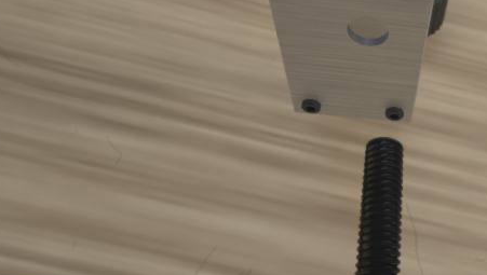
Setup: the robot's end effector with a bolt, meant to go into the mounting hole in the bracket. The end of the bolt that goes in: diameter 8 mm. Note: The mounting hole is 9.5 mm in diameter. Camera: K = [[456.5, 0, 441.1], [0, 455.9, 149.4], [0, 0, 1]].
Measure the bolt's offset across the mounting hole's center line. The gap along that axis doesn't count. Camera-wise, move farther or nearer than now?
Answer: Nearer
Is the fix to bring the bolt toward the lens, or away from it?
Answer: Toward the lens, 2 mm.
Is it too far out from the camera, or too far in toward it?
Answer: Too far out from the camera, 2 mm.
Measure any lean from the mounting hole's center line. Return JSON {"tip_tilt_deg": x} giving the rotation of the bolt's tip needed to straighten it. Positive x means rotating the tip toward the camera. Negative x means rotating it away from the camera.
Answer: {"tip_tilt_deg": 5}
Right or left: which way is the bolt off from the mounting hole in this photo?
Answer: It's off to the right.
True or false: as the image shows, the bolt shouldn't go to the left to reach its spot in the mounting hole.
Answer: False
